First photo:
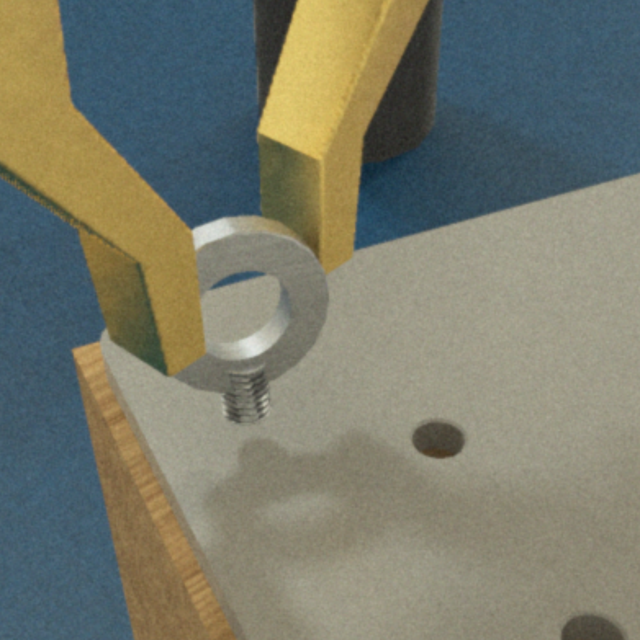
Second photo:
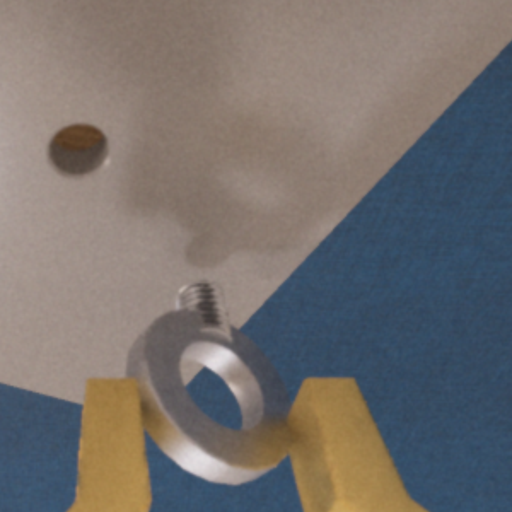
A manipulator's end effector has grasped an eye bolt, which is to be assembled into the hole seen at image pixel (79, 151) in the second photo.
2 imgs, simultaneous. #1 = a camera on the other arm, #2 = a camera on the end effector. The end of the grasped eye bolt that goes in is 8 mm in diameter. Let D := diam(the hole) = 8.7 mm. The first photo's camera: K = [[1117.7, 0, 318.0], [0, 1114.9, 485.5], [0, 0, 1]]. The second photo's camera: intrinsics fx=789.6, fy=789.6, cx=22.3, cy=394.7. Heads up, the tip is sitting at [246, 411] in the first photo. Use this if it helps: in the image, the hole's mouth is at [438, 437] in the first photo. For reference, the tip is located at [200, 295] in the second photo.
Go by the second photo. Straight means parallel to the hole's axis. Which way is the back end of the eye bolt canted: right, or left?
It's canted left.

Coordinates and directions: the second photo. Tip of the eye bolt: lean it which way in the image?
Left

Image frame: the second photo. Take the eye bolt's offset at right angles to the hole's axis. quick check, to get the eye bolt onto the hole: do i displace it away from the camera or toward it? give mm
toward the camera, 27.0 mm

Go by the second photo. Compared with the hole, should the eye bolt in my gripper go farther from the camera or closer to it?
It should go closer to the camera.

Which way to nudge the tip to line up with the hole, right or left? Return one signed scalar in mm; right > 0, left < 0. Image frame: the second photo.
-14.9

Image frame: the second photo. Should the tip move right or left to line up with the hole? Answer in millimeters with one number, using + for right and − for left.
-14.9

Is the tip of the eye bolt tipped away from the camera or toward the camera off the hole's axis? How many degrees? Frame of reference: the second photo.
3° toward
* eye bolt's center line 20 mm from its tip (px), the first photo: [237, 304]
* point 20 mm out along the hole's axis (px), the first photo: [448, 341]
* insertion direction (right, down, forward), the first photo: [0.01, 0.69, 0.72]
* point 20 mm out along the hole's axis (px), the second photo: [86, 244]
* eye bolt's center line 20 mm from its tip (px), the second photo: [212, 396]
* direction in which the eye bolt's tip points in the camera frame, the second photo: [0.04, -0.82, 0.57]
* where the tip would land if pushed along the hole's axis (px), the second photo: [195, 270]
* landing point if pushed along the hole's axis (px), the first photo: [248, 438]
